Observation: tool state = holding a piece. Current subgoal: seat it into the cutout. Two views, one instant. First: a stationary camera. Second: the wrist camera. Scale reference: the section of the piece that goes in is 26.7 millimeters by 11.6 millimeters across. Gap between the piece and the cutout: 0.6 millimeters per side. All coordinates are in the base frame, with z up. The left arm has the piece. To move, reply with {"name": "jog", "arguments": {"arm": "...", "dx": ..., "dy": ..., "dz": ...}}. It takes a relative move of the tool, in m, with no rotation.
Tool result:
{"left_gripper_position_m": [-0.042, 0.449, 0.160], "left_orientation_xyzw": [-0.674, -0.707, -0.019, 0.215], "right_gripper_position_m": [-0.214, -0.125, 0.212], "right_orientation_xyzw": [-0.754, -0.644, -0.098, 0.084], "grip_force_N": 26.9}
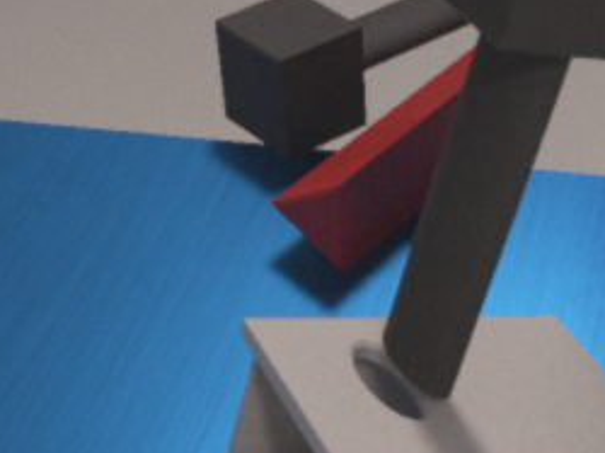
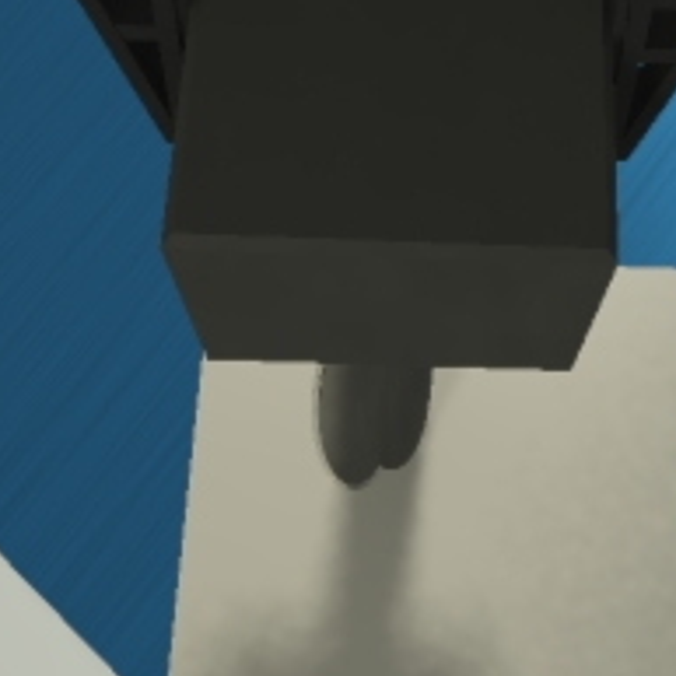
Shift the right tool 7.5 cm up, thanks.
{"name": "jog", "arguments": {"arm": "right", "dx": 0.000, "dy": 0.000, "dz": 0.075}}

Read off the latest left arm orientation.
[-0.674, -0.707, -0.019, 0.215]
